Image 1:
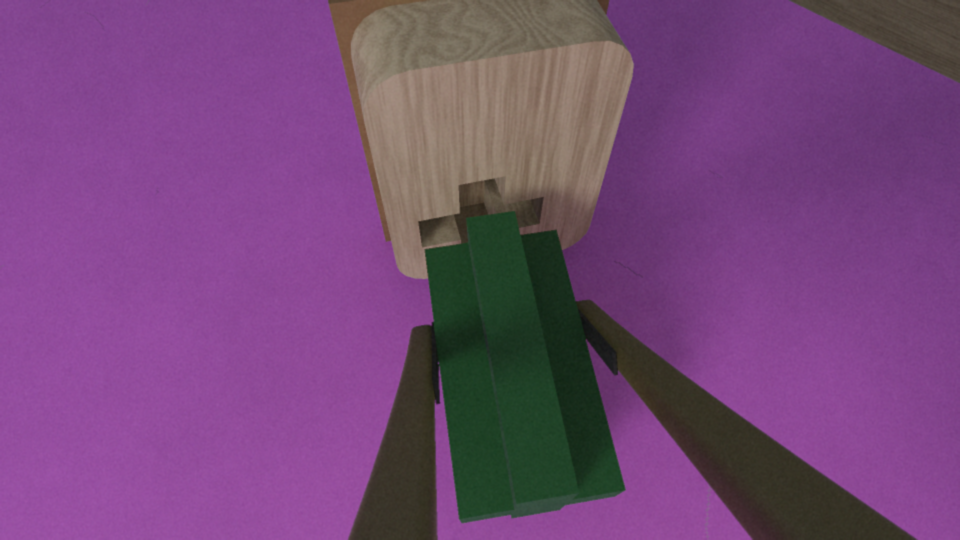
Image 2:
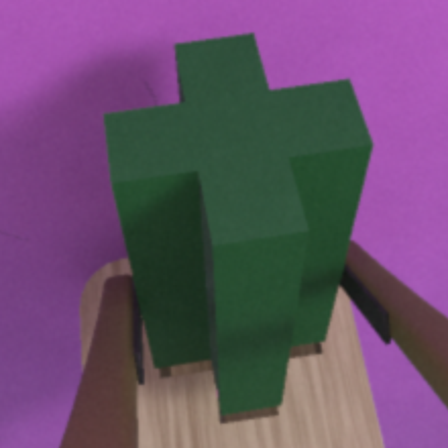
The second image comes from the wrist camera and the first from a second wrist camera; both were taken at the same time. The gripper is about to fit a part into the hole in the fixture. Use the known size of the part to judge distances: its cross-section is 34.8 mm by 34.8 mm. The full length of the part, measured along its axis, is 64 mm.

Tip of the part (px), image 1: (491, 250)
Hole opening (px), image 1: (481, 222)
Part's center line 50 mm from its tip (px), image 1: (527, 438)
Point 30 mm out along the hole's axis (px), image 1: (510, 314)
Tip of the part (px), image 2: (235, 327)
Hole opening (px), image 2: (237, 338)
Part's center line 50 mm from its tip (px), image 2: (235, 189)
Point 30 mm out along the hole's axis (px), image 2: (224, 284)
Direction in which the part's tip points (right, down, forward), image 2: [0.04, 0.56, 0.83]
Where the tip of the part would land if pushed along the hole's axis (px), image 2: (239, 345)
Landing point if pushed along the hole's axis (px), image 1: (481, 219)
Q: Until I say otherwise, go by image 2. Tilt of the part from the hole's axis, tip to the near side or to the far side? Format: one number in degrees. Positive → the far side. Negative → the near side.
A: -3
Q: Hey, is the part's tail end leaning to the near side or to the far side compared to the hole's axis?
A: Far side
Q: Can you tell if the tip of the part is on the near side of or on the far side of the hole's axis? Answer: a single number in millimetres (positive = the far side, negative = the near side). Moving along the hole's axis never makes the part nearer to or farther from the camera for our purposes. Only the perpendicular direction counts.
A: -1.5
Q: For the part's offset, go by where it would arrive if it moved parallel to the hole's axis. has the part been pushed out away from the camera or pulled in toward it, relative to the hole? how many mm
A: pulled in toward the camera, 1.5 mm
